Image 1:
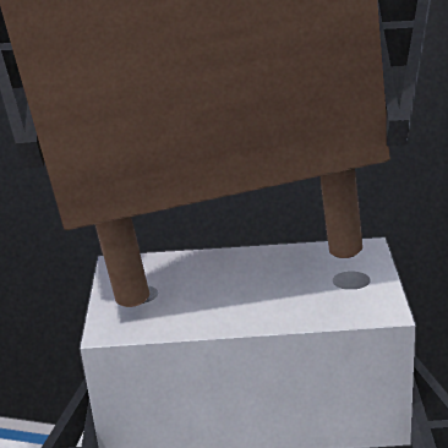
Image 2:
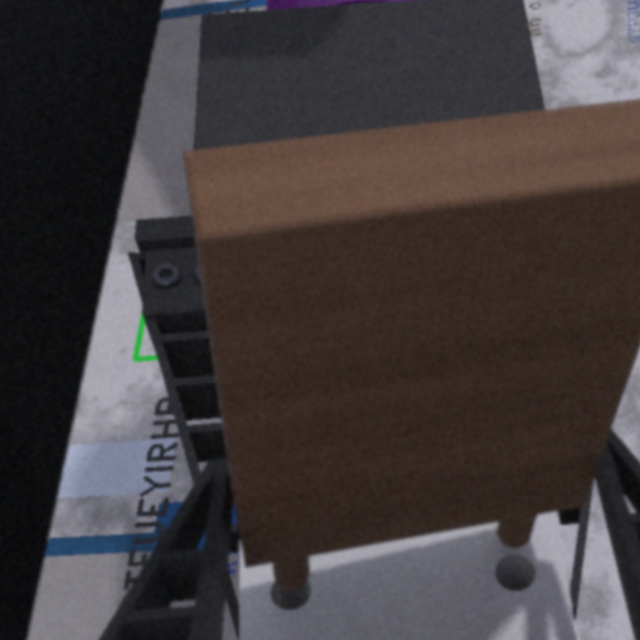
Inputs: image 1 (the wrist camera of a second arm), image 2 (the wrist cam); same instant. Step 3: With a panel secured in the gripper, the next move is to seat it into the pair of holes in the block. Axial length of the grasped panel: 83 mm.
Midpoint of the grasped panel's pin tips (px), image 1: (241, 275)
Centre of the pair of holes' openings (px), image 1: (245, 287)
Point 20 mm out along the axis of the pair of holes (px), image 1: (237, 170)
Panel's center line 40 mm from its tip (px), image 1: (194, 13)
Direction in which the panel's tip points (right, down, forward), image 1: [0.13, 0.82, 0.55]
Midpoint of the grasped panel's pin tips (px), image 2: (404, 554)
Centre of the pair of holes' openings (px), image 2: (403, 582)
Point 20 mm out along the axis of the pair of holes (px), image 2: (396, 520)
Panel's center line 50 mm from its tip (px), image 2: (425, 363)
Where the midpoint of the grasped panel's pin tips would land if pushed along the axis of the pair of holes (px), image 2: (405, 564)
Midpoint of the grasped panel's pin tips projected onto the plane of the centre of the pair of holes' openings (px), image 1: (242, 296)
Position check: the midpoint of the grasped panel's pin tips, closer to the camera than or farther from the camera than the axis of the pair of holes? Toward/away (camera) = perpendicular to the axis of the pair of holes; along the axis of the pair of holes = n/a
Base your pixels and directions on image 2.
Farther
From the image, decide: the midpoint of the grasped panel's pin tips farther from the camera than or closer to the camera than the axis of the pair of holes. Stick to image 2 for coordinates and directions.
Farther
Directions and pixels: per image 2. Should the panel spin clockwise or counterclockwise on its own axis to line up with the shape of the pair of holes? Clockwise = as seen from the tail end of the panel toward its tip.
Clockwise
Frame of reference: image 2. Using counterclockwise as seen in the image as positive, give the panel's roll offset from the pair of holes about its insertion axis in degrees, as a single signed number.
8.9
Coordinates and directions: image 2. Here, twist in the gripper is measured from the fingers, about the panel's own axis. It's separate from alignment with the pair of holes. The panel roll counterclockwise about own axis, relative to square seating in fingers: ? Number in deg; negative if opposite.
8.9
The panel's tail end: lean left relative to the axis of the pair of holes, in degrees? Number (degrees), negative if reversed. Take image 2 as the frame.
-5.3
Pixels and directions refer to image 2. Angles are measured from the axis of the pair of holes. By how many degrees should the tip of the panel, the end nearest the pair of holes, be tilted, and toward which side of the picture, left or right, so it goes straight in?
5.3° to the right
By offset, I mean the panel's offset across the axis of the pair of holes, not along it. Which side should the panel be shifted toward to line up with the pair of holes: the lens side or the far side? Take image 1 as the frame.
the far side
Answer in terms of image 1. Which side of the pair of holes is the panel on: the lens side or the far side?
the lens side
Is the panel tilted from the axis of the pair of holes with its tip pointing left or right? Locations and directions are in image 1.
Right
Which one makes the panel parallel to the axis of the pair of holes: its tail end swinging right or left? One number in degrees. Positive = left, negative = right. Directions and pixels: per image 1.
-5.3
